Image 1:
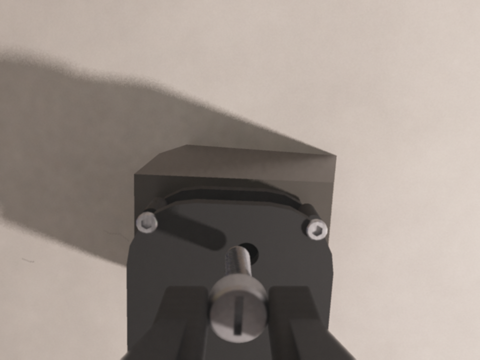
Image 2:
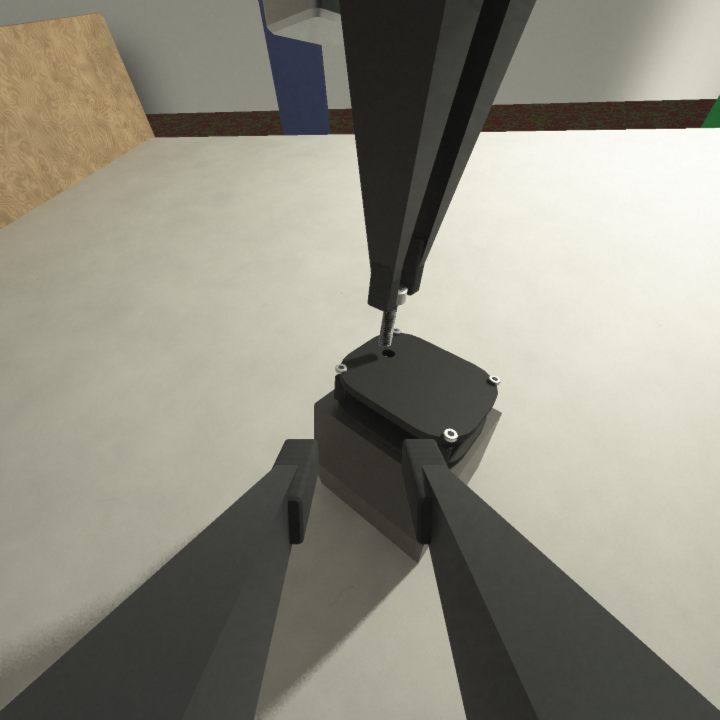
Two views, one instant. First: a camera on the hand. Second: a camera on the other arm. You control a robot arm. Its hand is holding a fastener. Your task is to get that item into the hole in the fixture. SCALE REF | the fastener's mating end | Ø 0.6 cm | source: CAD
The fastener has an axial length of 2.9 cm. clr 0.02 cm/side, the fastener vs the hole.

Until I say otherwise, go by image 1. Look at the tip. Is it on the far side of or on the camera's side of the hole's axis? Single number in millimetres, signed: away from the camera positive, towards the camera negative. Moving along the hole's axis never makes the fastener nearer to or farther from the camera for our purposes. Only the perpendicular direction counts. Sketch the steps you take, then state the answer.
Image 1: tip at (237, 256), hole at (246, 254)
Image 2: tip at (384, 343), hole at (388, 353)
Let g be the gap along the axis, d the offset away from image 1's camera, and s the offset to the right in image 1
s ≈ -2.2 mm
In image 1 it looks 0.4 mm out along the axis: 0.36 g + 0.93 d + 0.02 s = 0.4
In image 2 it looks 4.0 mm out along the axis: 0.81 g - 0.26 d + 0.53 s = 4.0
Solving: g = 5.8 mm, d = -1.8 mm
Answer: -1.8
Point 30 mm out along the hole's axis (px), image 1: (249, 311)
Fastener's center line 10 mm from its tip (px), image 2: (387, 325)
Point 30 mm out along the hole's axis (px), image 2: (398, 297)
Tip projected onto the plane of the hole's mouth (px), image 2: (383, 354)
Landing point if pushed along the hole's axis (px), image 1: (237, 248)
